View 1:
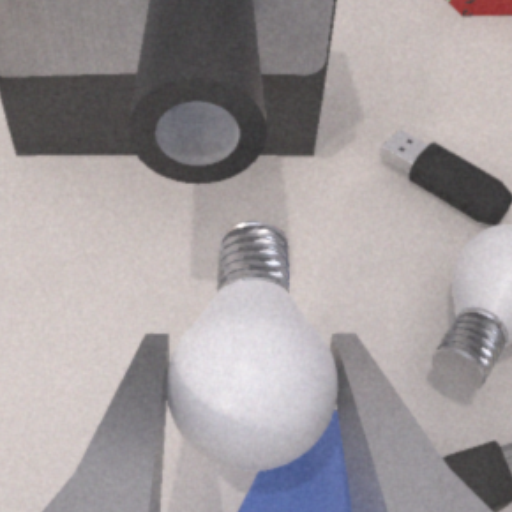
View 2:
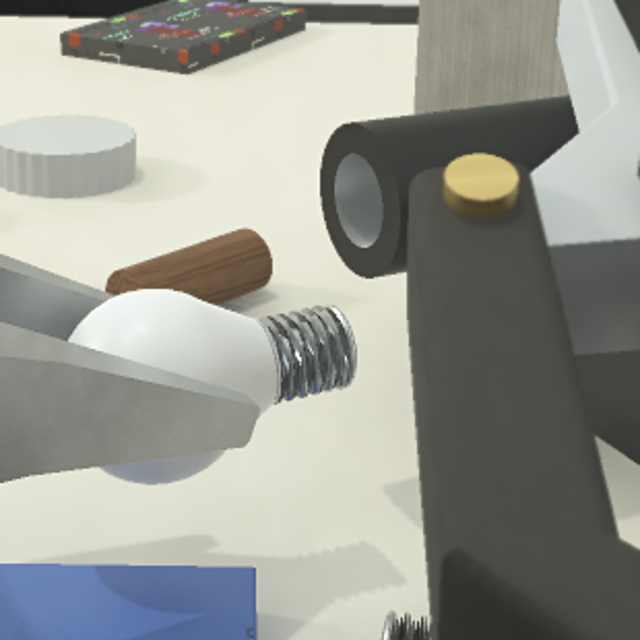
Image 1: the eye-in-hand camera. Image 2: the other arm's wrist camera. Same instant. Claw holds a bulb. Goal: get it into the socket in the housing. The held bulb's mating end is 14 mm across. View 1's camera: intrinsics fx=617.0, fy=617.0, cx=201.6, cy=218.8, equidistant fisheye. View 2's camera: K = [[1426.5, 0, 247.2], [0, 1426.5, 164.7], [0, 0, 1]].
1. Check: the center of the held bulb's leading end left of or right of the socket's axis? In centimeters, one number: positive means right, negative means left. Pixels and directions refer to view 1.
1.04
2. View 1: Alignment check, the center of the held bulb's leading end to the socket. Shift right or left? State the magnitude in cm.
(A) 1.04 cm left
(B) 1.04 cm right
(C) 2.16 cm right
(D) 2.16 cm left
A
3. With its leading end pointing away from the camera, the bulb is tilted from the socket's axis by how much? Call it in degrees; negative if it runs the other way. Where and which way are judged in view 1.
-2.2
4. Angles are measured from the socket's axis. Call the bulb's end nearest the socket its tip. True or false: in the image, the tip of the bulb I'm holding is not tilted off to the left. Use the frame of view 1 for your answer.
True
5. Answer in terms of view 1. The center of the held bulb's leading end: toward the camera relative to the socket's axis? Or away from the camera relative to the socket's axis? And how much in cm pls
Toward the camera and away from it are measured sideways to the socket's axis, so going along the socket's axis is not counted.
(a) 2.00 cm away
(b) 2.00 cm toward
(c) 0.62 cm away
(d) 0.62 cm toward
a
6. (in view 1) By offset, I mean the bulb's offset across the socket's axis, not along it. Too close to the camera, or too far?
Too far.
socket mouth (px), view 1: (197, 134)
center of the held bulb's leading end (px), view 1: (253, 241)
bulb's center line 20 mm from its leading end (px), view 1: (252, 328)
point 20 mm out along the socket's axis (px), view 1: (195, 214)
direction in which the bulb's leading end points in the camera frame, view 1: [0.05, -0.77, 0.64]
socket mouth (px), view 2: (358, 200)
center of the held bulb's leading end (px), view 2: (338, 345)
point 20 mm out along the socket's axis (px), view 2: (249, 217)
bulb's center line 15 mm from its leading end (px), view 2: (252, 364)
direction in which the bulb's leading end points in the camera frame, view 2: [0.91, -0.15, 0.38]
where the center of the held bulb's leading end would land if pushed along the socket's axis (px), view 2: (388, 335)
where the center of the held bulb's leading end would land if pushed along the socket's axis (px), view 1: (251, 206)
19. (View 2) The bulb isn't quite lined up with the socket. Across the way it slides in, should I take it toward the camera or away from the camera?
away
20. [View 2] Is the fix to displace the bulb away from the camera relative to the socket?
Yes
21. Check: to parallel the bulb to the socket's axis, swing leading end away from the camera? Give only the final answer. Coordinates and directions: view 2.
yes
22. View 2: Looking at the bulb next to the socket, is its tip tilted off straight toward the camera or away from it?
Its tip is tilted off toward the camera.
